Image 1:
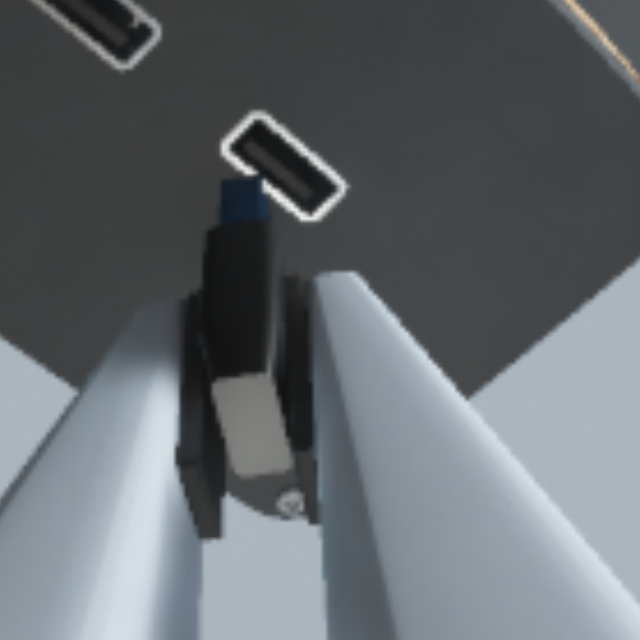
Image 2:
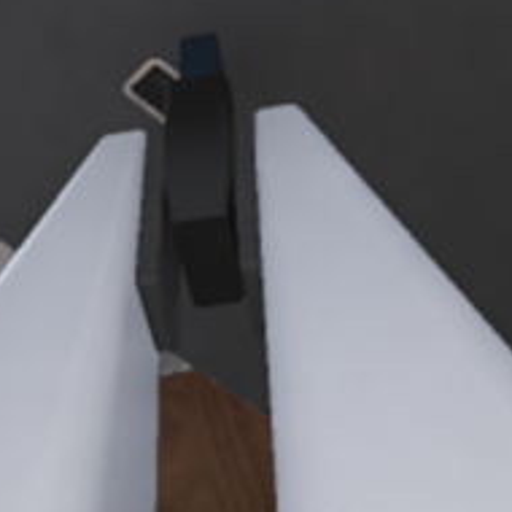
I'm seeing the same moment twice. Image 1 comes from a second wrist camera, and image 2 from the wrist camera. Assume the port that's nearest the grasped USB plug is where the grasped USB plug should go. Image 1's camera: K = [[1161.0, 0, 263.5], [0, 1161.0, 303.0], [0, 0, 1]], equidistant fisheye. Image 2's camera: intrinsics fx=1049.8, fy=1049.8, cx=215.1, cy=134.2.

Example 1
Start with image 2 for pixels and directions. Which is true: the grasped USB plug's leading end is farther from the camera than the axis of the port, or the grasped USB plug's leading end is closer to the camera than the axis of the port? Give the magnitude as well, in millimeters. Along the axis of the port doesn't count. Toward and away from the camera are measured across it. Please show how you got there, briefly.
Image 2: leading end at (207, 76), port at (179, 105)
Image 1: leading end at (251, 223), port at (284, 167)
Let g be the gap along the axis, d the offset away from image 2's camera, and s the offset to the right in image 2
s ≈ 3.4 mm
In image 2 it looks -3.6 mm out along the axis: 0.53 g + 0.85 d - 0.02 s = -3.6
In image 1 it looks 5.8 mm out along the axis: 0.44 g - 0.89 d - 0.1 s = 5.8
Solving: g = 2.5 mm, d = -5.7 mm
Answer: Closer, 5.7 mm

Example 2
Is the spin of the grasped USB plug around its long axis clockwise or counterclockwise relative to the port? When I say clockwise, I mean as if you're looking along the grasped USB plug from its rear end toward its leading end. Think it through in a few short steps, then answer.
Across its leading end, its midline runs from (189, 79) to (225, 73)
Matched to the port, that would run from (195, 88) to (220, 64)
So it's rolled about 36° clockwise
Answer: Clockwise

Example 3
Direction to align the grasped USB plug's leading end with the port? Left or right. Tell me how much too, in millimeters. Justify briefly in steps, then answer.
Leading end at (207, 76), port at (179, 105)
Gap along the axis ≈ 2.5 mm
Pushed straight in, it lands at (207, 66)
Its miss has a component of 27.3 px right
Scale that way ≈ 8.0 px/mm
Offset = 27.3 / 8.0 = 3.4 mm
Answer: Left, 3.4 mm
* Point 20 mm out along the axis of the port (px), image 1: (291, 261)
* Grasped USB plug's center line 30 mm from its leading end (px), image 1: (252, 390)
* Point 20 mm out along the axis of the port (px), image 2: (175, 200)
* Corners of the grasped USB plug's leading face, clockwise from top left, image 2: (179, 36), (216, 30), (234, 114), (199, 120)
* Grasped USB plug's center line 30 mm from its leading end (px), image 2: (209, 229)
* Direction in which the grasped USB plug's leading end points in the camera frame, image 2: [-0.01, -0.54, 0.84]
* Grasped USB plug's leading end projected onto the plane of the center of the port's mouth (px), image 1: (251, 213)
